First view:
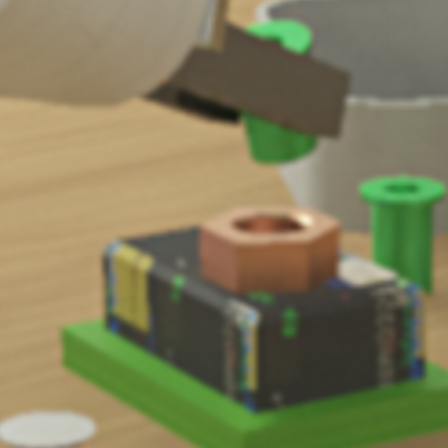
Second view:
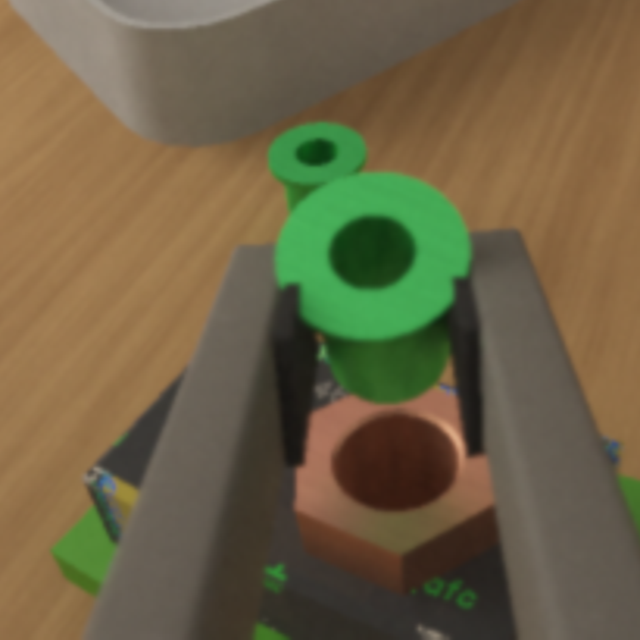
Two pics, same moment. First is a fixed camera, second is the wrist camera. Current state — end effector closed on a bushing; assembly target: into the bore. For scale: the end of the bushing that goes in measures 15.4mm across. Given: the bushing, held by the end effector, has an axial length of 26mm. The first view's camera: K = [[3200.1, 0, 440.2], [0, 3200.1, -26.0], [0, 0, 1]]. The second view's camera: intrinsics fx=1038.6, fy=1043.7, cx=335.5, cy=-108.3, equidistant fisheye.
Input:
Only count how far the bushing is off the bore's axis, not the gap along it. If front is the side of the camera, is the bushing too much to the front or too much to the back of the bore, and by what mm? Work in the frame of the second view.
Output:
Too much to the back, 6 mm.
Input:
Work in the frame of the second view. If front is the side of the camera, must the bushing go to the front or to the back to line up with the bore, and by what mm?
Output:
To the front, 6 mm.
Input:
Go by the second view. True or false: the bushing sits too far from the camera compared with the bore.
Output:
True
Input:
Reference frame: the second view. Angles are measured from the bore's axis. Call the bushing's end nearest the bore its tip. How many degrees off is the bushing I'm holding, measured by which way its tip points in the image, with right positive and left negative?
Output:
2°
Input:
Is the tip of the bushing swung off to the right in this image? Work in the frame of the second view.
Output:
Yes.
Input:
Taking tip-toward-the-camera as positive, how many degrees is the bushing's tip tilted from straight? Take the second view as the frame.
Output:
-17 degrees
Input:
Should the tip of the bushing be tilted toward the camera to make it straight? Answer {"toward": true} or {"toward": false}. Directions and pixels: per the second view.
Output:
{"toward": true}
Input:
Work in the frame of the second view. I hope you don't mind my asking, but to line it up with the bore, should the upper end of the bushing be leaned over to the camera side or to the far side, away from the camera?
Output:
Far side
